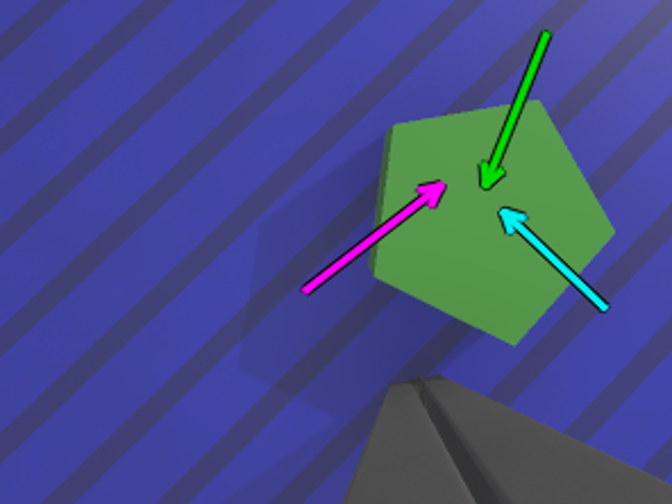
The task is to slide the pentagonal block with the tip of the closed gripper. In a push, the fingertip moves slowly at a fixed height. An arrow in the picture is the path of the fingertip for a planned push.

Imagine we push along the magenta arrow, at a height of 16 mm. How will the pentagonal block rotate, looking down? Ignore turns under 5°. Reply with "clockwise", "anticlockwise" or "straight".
clockwise
